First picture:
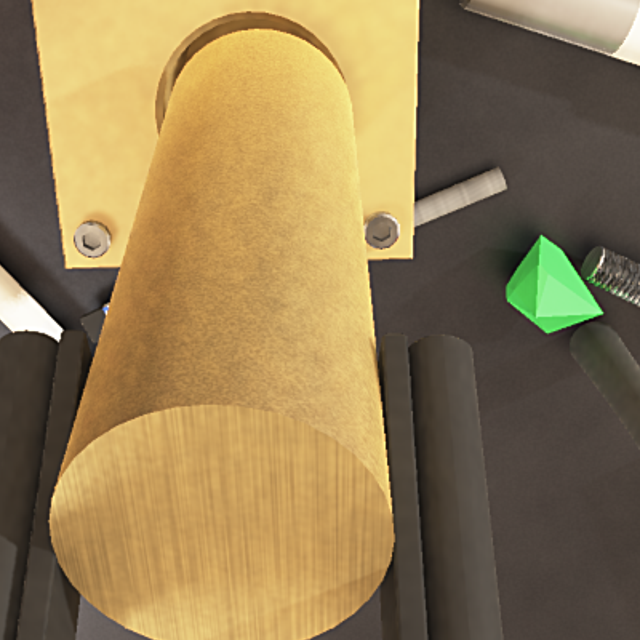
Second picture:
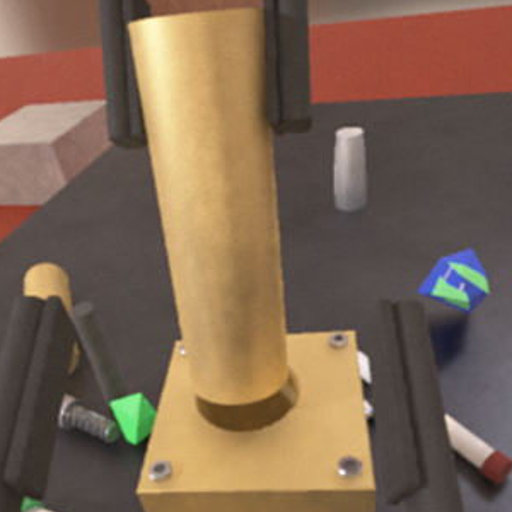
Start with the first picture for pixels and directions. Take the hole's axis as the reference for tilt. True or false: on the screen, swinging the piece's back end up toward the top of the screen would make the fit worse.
False
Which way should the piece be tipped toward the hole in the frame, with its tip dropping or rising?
dropping
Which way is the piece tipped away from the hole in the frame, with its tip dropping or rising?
rising
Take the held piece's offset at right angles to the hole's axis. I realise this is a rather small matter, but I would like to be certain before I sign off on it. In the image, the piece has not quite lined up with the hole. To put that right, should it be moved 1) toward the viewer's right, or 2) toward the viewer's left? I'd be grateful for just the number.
2
